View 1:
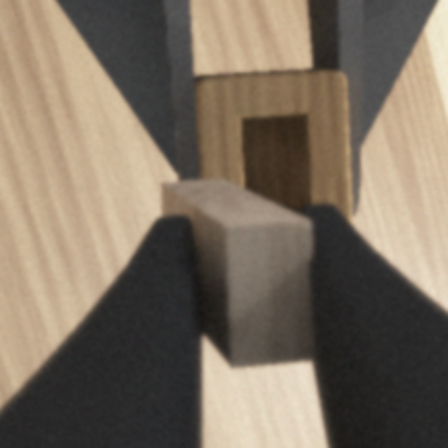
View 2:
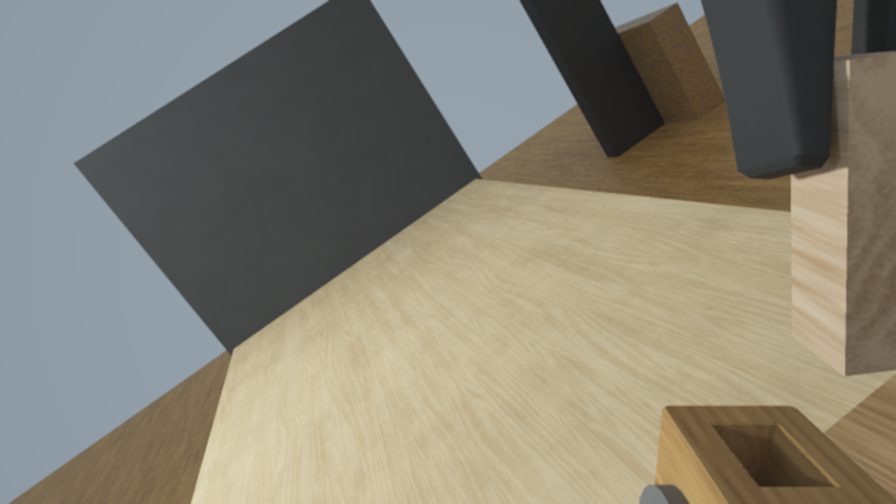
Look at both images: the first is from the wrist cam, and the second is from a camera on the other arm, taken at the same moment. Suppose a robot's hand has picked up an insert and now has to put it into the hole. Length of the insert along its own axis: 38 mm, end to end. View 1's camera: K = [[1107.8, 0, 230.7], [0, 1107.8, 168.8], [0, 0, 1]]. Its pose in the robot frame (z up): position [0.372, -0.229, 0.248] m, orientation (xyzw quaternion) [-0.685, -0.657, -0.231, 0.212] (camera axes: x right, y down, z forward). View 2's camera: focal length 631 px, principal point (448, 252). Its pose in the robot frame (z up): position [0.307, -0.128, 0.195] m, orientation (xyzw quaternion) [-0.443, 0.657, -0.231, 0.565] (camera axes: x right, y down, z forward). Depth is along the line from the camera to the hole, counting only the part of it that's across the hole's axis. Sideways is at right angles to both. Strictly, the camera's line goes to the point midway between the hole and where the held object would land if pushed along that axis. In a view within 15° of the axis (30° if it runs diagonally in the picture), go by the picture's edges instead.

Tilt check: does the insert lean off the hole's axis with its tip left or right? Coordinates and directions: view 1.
left

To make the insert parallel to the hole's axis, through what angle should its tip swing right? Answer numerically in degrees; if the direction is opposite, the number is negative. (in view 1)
8.3

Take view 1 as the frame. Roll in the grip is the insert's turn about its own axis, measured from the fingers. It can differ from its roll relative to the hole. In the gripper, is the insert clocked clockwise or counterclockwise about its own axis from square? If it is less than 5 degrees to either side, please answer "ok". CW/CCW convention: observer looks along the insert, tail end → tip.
ok

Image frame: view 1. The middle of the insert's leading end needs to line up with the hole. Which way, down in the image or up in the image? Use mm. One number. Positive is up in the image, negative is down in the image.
6.8

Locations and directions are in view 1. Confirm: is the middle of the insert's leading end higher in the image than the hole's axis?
no

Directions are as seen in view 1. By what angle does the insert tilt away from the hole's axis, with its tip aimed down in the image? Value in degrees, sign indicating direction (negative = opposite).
0.5

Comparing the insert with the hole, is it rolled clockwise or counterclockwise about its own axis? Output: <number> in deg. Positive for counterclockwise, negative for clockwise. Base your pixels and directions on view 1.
-1.4

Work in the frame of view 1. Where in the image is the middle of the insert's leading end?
(194, 232)

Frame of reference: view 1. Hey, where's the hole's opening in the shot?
(276, 168)

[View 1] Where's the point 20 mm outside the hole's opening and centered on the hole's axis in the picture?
(296, 185)

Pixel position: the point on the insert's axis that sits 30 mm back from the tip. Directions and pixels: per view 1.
(250, 277)

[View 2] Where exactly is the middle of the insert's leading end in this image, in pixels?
(846, 350)

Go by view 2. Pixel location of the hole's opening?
(768, 451)

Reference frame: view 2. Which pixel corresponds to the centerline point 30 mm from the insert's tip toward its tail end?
(850, 128)

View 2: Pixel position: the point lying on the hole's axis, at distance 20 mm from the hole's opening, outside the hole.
(789, 307)

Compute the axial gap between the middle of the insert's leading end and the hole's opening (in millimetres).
11.5 mm

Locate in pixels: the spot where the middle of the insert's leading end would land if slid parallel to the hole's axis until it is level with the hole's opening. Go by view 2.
(833, 427)

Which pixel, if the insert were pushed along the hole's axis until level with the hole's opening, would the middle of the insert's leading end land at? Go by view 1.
(190, 219)
